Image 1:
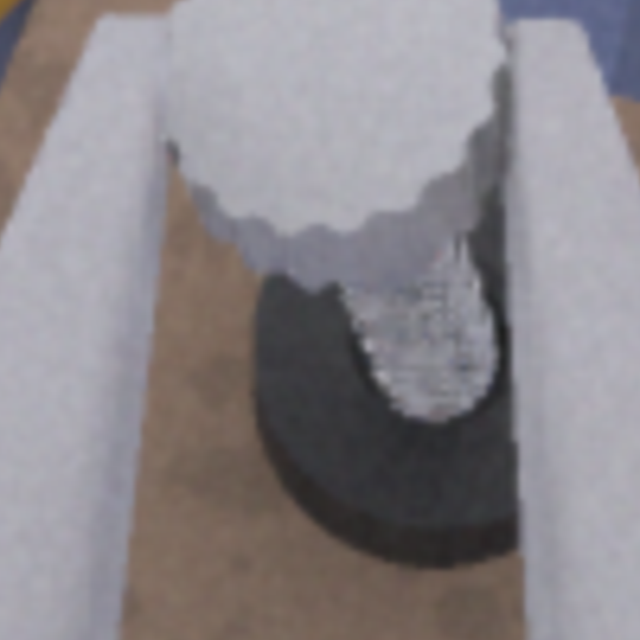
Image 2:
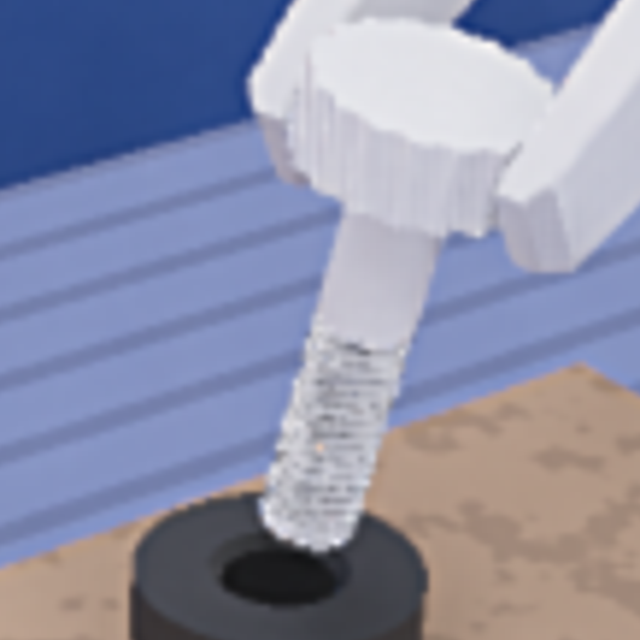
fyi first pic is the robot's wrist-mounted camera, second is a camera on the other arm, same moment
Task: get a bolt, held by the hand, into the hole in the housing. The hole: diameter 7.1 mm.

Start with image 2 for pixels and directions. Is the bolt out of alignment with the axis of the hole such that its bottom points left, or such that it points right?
Left
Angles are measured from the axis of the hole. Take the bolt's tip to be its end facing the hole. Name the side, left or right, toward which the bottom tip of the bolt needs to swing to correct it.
right
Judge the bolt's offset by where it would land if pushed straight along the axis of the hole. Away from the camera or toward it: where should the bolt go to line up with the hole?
Toward it
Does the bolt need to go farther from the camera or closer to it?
Closer to the camera, by 1.8 mm.
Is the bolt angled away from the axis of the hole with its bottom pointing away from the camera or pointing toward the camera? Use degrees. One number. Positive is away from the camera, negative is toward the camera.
4
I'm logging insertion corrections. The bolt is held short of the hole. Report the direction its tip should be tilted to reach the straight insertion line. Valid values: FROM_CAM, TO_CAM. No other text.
TO_CAM
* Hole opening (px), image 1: (438, 334)
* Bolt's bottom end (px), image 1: (437, 358)
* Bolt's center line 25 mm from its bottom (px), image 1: (348, 114)
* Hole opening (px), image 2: (279, 568)
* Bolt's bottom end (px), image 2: (306, 520)
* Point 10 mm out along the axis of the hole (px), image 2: (290, 422)
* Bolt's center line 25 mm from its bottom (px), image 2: (413, 159)
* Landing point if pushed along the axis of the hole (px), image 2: (303, 554)
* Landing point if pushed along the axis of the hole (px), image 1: (435, 381)
